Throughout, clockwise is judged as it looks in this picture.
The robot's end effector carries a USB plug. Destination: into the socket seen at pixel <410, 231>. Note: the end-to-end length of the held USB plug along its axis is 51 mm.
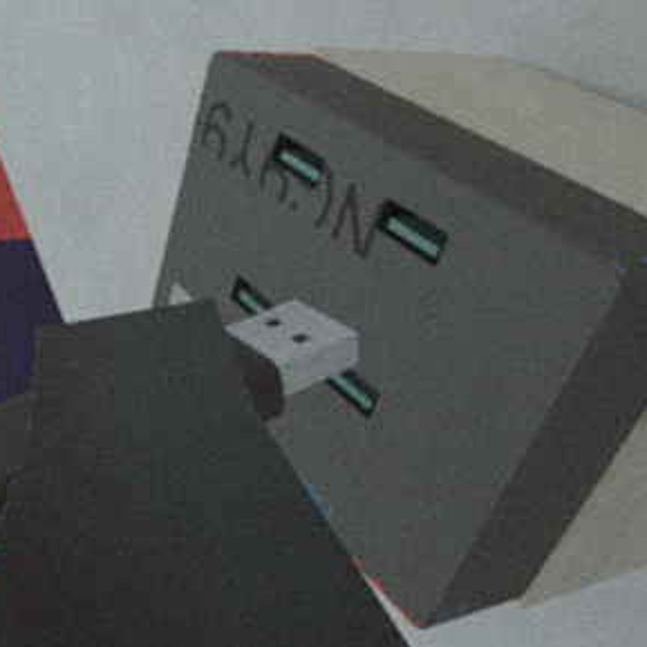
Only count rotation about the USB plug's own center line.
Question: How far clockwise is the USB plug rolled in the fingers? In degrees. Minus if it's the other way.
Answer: 0
